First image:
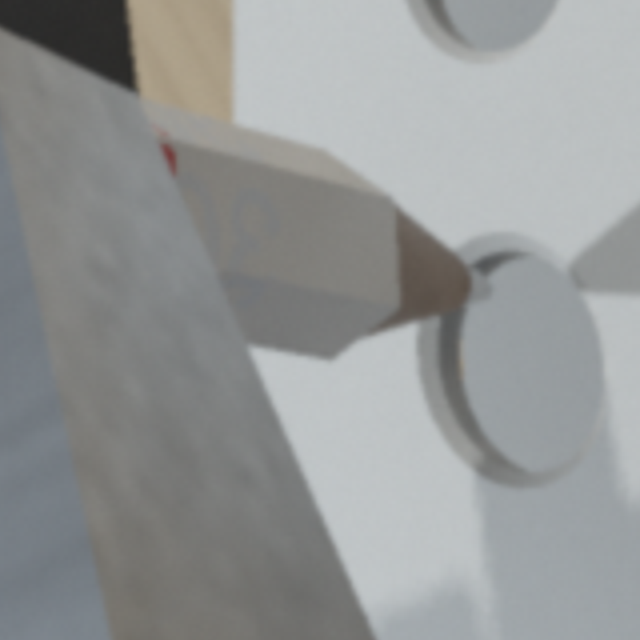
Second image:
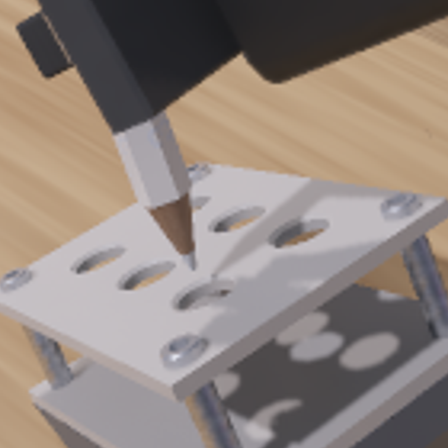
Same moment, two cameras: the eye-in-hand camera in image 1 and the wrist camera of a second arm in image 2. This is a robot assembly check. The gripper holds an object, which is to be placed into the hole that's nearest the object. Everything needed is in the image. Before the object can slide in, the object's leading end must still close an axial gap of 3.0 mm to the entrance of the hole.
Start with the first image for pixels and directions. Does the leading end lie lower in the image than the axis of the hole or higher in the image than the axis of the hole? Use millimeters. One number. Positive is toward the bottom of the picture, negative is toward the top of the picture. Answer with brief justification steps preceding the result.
Leading end at (485, 289), hole at (508, 356)
Gap along the axis ≈ 3.0 mm
Pushed straight in, it lands at (520, 298)
Its miss has a component of 59.7 px toward the top of the picture
Scale that way ≈ 21.47 px/mm
Offset = 59.7 / 21.47 = 2.8 mm
Final answer: -2.8

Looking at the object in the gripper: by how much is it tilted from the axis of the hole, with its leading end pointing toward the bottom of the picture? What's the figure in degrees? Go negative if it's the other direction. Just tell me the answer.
0
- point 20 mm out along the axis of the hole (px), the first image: (251, 298)
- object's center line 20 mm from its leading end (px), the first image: (237, 231)
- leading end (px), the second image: (194, 269)
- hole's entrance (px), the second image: (204, 291)
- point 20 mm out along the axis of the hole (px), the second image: (156, 179)
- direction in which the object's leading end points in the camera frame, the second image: [0.33, 0.91, 0.24]
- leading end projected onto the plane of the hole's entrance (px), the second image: (201, 285)
